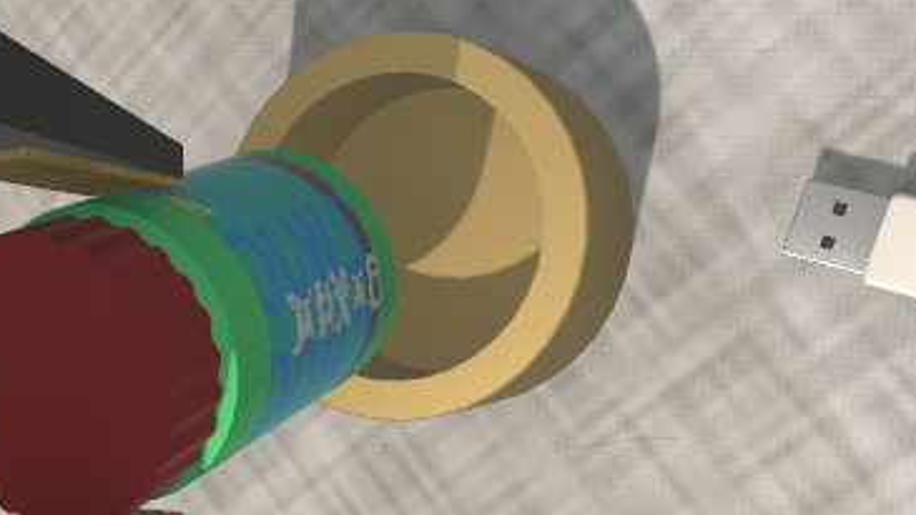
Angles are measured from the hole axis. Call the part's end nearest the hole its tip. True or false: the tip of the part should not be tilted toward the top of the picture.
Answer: True

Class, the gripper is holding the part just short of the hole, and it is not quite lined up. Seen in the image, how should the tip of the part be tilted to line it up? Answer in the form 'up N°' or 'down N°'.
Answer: down 12°

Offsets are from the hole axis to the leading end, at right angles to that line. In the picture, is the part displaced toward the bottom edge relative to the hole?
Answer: Yes

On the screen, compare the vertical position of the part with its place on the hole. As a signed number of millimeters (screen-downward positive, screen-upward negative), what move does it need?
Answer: -7.8 mm

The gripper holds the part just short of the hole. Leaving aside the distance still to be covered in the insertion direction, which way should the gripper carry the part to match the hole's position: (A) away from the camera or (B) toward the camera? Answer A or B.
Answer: B

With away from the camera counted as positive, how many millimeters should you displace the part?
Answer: -15.7 mm

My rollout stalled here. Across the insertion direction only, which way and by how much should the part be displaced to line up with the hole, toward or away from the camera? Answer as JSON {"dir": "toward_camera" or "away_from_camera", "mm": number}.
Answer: {"dir": "toward_camera", "mm": 15.7}
